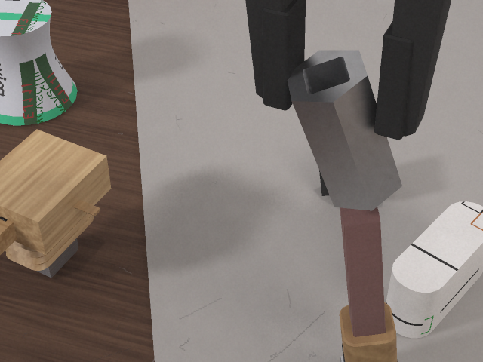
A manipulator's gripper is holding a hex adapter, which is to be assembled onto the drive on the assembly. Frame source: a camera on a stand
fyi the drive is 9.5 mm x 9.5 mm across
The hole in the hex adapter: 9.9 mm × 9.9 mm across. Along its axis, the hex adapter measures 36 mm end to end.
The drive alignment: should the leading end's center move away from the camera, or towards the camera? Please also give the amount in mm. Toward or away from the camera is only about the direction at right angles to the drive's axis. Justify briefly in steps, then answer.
Leading end at (364, 183), drive at (359, 211)
Gap along the axis ≈ 8.2 mm
Pushed straight on, it lands at (365, 206)
Its miss has a component of 3.9 px away from the camera
Scale that way ≈ 2.72 px/mm
Offset = 3.9 / 2.72 = 1.4 mm
Final answer: 1.4 mm towards
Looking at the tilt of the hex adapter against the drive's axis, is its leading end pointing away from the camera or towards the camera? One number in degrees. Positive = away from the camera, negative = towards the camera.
+2
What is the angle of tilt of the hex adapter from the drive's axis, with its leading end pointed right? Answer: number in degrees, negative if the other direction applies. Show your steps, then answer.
Leading end at (364, 183)
30 mm back along its center line: (333, 95)
If it were straight, that would be at (358, 88)
The difference has a component of 25.9 px left
At about 4.39 px/mm, that's 25.9 / 4.39 = 5.9 mm
Its back end leans asin(5.9 / 30) = 11° that way, so its leading end points right
Final answer: +11
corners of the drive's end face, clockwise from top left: (339, 200), (374, 196), (380, 221), (343, 226)
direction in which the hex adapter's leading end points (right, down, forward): [0.34, 0.68, 0.65]
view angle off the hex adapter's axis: 46°
